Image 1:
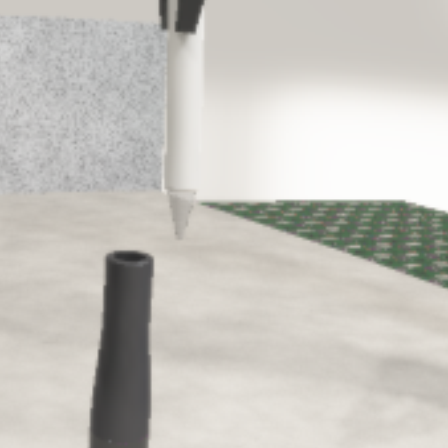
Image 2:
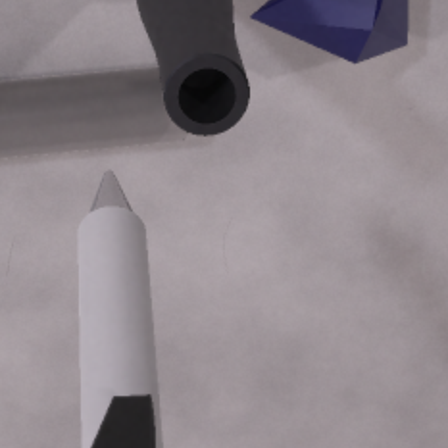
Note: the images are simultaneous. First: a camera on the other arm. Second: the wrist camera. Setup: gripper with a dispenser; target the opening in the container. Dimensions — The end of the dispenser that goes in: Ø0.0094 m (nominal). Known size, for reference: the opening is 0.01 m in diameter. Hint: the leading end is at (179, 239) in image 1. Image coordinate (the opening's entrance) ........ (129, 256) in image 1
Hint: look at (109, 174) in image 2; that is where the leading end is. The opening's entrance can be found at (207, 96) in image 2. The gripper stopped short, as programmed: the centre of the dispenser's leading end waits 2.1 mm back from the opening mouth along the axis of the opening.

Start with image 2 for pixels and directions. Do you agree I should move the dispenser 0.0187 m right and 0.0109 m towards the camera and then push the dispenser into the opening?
Not yet. Tilt the dispenser's rear end 9 degrees towards the camera, pivoting on its leading end. Then make that move, and slide it straight in.
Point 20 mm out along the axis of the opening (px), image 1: (132, 191)
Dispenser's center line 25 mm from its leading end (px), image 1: (182, 160)
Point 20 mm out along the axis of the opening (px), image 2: (219, 149)
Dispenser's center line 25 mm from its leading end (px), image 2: (113, 268)
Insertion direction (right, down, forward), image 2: [-0.11, -0.64, 0.76]
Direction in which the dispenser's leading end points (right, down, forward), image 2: [-0.10, -0.75, 0.66]
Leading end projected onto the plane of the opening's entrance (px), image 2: (108, 169)
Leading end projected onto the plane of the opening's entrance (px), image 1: (179, 246)
